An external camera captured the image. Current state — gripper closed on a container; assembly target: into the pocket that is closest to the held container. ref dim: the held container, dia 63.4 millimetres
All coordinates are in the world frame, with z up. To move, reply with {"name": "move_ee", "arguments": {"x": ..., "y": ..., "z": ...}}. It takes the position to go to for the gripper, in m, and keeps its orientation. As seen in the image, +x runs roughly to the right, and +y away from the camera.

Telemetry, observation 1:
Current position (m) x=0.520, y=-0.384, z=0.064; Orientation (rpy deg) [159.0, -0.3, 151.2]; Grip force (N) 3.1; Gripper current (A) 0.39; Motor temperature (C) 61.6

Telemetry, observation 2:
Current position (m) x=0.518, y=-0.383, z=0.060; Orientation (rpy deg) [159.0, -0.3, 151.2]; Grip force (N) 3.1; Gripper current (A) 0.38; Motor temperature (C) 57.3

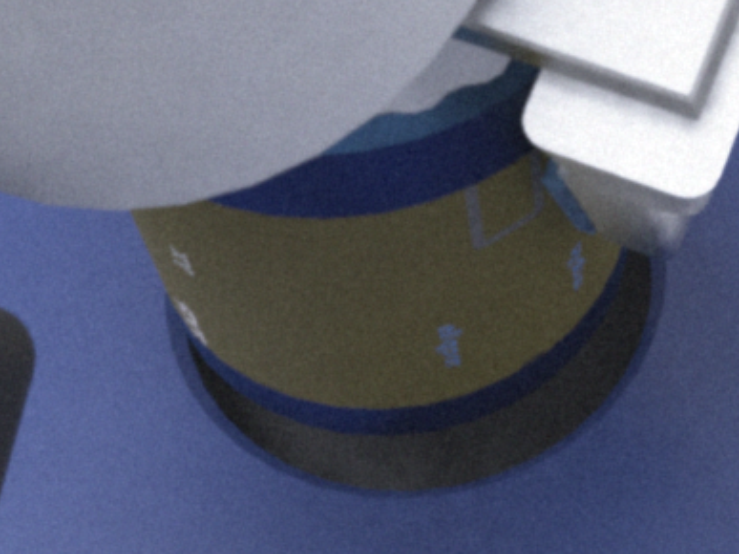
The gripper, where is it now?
x=0.518, y=-0.383, z=0.060
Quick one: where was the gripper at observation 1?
x=0.520, y=-0.384, z=0.064
